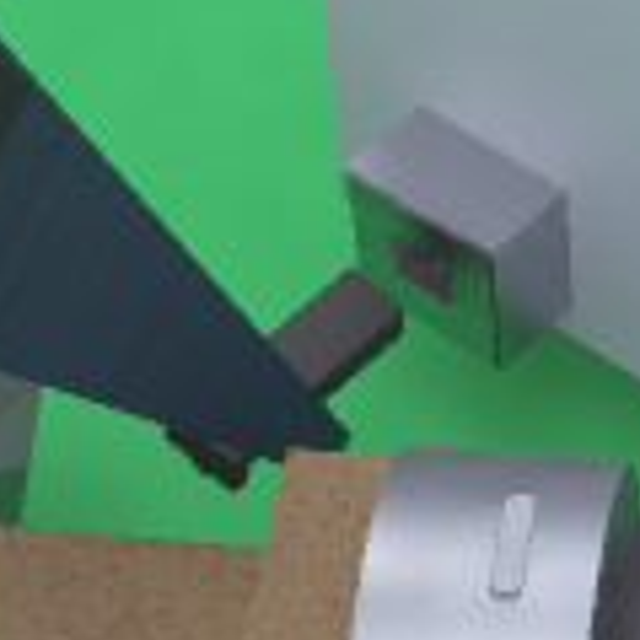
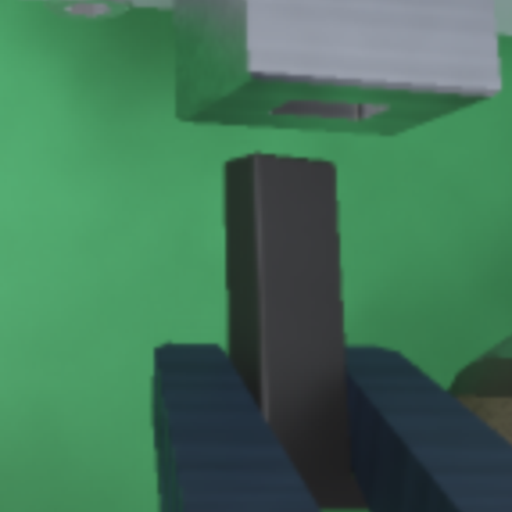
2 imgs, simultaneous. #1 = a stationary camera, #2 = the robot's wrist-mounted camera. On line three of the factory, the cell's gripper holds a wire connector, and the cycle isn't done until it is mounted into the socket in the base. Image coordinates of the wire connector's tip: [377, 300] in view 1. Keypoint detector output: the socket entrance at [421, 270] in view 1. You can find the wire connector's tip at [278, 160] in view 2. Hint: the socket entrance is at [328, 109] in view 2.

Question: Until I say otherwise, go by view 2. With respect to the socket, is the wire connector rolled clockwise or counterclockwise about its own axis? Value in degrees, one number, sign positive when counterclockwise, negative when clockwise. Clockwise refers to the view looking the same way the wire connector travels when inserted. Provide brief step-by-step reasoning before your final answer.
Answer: Across its tip, its midline runs from [237, 156] to [319, 165]
Matched to the socket, that would run from [232, 157] to [324, 163]
So it's rolled about 12° clockwise
Answer: -12
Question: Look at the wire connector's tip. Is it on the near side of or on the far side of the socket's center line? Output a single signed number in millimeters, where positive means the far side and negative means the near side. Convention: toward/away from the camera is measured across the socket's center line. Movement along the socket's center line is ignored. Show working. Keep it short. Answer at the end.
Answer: View 2: tip at [278, 160], socket at [328, 109]
View 1: tip at [377, 300], socket at [421, 270]
Let g be the gap along the axis, d the offset away from view 2's camera, and s the offset to the right in view 2
s ≈ -3.6 mm
In view 2 it looks 3.6 mm out along the axis: 0.98 g + 0.21 d = 3.6
In view 1 it looks -0.6 mm across the axis (down is positive): 0.85 d + 0.52 s = -0.6
Solving: g = 3.4 mm, d = 1.5 mm
Answer: 1.5
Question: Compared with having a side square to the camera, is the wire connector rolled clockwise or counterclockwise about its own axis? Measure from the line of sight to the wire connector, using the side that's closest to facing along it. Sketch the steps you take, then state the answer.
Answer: Across its tip, its midline runs from [237, 156] to [319, 165]
Square to the camera, that would run from [229, 161] to [328, 160]
So it's rolled about 34° clockwise
Answer: clockwise
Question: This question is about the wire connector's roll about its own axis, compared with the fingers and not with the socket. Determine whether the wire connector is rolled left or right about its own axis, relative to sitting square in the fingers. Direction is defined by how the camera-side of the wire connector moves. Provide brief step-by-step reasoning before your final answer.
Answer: Across its tip, its midline runs from [237, 156] to [319, 165]
Square in the fingers, that would run from [230, 159] to [326, 162]
So it's rolled about 19° right
Answer: right
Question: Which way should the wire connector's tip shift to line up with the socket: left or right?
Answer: right
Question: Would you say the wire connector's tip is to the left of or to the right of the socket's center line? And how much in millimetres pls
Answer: 3.6 mm left
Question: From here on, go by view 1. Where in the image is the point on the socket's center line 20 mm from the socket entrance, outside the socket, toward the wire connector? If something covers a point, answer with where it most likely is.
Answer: [273, 397]
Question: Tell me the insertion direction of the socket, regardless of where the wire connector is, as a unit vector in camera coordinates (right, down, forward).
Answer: [0.66, -0.63, 0.41]
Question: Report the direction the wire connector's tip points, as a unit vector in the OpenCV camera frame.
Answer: [0.66, -0.63, 0.41]
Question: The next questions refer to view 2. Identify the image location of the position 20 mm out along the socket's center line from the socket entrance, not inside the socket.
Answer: [343, 398]
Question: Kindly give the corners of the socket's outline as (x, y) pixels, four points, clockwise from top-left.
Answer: [265, 113], [292, 99], [393, 106], [362, 120]
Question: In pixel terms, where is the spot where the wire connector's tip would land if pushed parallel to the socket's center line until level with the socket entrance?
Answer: [276, 115]
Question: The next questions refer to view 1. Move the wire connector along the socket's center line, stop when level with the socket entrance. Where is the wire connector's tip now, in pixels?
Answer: [402, 279]
